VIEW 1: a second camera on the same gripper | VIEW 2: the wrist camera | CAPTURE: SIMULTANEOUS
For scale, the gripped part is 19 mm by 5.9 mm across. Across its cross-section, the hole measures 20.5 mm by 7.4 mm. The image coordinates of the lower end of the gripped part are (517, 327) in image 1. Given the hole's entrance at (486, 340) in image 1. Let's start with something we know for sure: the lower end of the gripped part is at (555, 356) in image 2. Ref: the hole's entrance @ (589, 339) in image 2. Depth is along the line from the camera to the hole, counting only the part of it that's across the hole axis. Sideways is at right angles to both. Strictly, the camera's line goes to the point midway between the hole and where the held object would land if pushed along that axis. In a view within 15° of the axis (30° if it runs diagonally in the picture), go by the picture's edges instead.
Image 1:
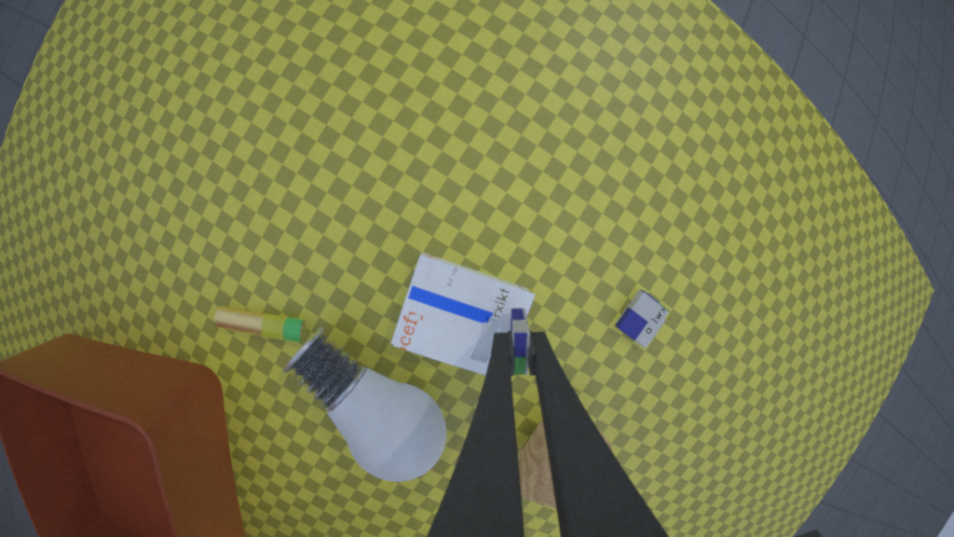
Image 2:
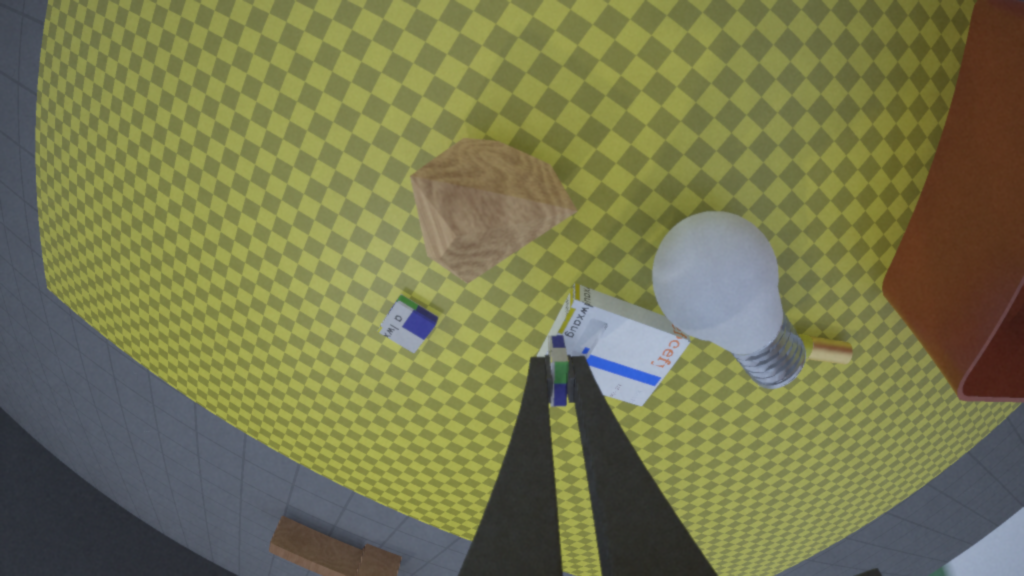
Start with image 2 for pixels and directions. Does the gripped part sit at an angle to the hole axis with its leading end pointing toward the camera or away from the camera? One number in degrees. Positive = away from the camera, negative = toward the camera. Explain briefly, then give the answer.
Leading end at (555, 356)
20 mm back along its center line: (559, 383)
If it were straight, that would be at (553, 392)
The difference has a component of 8.3 px toward the camera
At about 1.95 px/mm, that's 8.3 / 1.95 = 4.3 mm
Its rear end leans asin(4.3 / 20) = 12° that way, so its leading end points away from the camera
Answer: 12
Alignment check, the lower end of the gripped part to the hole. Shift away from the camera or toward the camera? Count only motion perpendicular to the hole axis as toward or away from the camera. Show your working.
Image 2: leading end at (555, 356), hole at (589, 339)
Image 1: leading end at (517, 327), hole at (486, 340)
Let g be the gap along the axis, d the offset away from image 2's camera, and s the offset to the right in image 2
s ≈ -13.1 mm
In image 2 it looks 5.8 mm out along the axis: 0.64 g + 0.77 d + 0.04 s = 5.8
In image 1 it looks -1.0 mm out along the axis: 0.32 g - 0.93 d - 0.21 s = -1.0
Solving: g = 3.6 mm, d = 5.3 mm
Answer: toward
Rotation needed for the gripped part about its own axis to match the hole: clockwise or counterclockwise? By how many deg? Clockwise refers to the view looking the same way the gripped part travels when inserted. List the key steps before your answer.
Across its leading end, its midline runs from (549, 356) to (561, 355)
Matched to the hole, that would run from (549, 354) to (561, 357)
So it's rolled about 21° counterclockwise
Answer: clockwise, 21°
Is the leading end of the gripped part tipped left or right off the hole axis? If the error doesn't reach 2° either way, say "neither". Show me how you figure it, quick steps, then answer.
Leading end at (555, 356)
20 mm back along its center line: (559, 383)
If it were straight, that would be at (553, 392)
The difference has a component of 5.7 px right
At about 2.79 px/mm, that's 5.7 / 2.79 = 2.0 mm
Its rear end leans asin(2.0 / 20) = 6° that way, so its leading end points left
Answer: left
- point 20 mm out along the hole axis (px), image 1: (491, 355)
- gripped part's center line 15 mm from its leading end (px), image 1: (520, 346)
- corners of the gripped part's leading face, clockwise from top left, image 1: (512, 308), (524, 308), (522, 346), (511, 346)
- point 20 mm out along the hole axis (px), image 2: (590, 375)
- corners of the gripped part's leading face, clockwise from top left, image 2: (549, 335), (562, 335), (561, 375), (548, 375)
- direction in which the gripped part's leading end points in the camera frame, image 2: [0.02, -0.36, 0.93]
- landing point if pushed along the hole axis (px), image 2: (555, 350)
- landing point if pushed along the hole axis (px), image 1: (516, 325)
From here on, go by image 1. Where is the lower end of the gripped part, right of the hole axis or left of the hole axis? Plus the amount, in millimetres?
right, 14.2 mm
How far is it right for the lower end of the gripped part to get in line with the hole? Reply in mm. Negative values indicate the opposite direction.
-14.2
